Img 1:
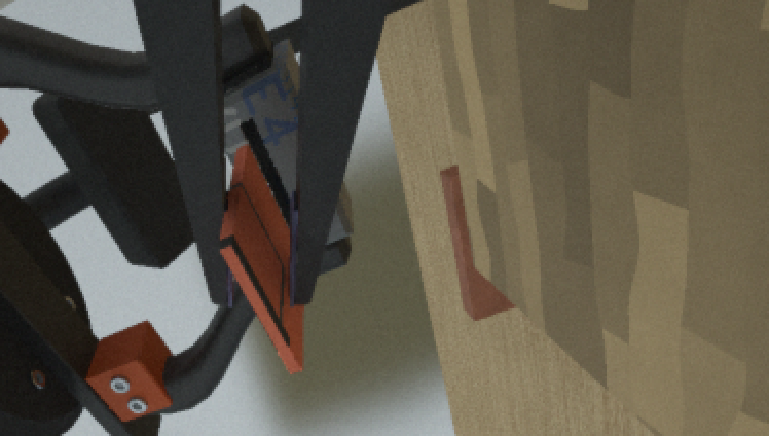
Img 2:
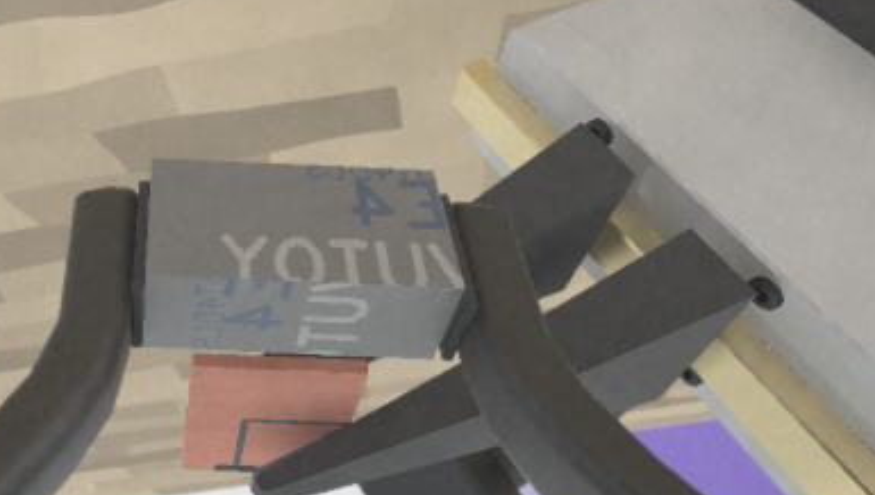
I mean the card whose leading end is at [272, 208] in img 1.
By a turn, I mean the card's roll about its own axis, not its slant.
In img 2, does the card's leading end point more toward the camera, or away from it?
toward

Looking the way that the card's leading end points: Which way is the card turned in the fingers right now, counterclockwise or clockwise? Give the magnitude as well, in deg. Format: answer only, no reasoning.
counterclockwise, 26°
